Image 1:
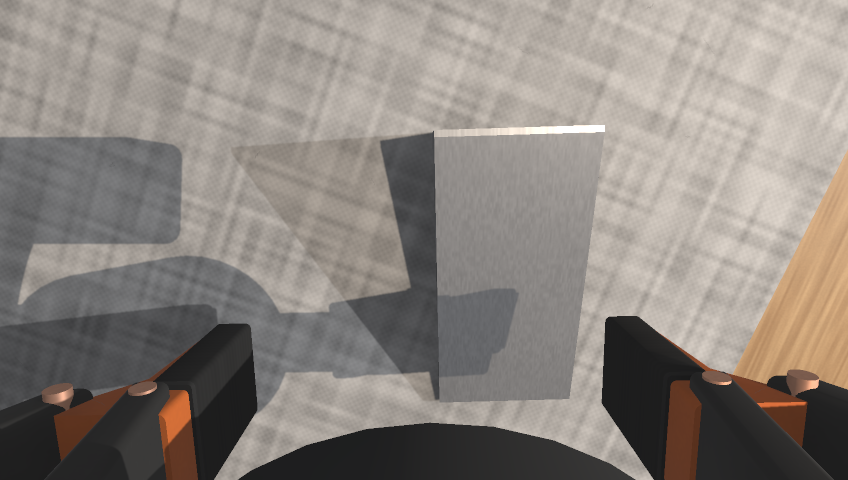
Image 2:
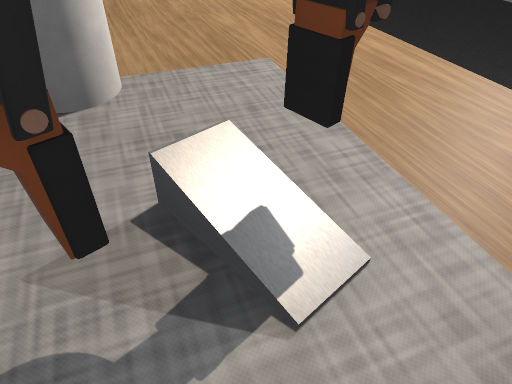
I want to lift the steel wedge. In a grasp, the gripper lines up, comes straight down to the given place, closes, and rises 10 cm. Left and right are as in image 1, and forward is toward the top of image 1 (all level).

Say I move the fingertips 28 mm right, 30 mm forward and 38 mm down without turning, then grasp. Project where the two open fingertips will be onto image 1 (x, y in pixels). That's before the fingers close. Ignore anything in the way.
(376, 227) and (656, 221)

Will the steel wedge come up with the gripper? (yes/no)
yes

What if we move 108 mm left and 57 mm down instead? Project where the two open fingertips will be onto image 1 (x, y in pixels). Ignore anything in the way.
(7, 300) and (250, 296)
